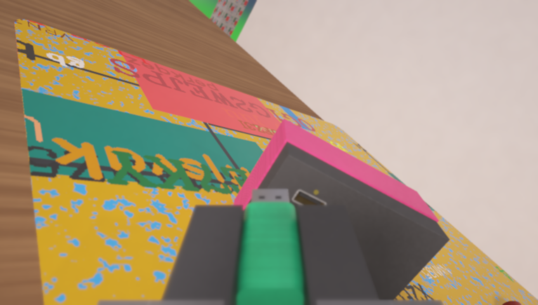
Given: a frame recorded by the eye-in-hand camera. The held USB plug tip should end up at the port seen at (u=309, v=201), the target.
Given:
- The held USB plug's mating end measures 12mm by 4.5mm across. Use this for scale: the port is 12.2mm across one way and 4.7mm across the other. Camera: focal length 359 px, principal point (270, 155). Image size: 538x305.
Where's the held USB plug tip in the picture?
(270, 194)
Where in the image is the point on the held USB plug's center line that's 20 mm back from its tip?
(270, 229)
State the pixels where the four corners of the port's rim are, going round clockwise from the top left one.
(299, 190), (325, 203), (318, 212), (293, 199)
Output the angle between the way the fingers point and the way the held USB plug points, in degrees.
0
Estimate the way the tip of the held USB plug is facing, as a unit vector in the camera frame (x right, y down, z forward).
[0.00, -0.40, 0.92]
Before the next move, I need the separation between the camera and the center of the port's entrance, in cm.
14.7 cm
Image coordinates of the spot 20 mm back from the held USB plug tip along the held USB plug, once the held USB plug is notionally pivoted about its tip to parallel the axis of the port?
(270, 229)
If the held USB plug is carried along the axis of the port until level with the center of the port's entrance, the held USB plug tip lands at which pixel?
(270, 168)
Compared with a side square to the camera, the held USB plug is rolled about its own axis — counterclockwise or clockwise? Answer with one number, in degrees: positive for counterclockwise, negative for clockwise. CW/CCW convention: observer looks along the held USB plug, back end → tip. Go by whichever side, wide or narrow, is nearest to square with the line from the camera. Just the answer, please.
0
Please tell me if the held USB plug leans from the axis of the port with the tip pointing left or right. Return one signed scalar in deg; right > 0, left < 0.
0
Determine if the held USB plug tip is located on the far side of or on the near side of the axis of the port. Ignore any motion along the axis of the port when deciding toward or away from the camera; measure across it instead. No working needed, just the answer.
near side
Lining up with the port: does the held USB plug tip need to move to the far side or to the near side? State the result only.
far side
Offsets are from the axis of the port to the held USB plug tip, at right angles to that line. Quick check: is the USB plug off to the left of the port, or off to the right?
It's off to the left.
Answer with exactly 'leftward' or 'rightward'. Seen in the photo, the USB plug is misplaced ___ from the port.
leftward
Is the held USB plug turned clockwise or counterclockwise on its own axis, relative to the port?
counterclockwise
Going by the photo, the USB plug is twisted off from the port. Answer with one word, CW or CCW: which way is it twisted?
CCW
